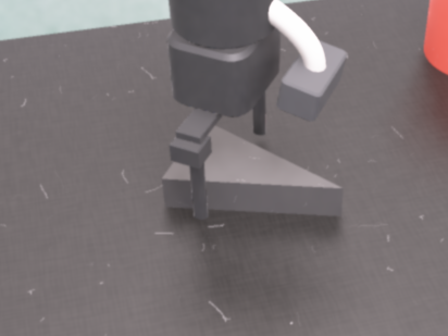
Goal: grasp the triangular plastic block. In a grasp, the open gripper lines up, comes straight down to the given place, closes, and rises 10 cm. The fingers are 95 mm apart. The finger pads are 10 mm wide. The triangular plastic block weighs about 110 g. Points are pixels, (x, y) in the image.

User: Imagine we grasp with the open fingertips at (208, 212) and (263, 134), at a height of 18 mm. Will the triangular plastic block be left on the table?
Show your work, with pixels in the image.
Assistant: Way in: clear.
The fingers overlap it by 9 mm from their tips.
Width at the pads: 48 mm
Once gripped, the pads press on it about 15° from head-on.
Weight: about 110 g
Center of mass: (236, 175), 2 mm horizontally from the middle of where it's gripped
The pads can hold that.
Answer: No.
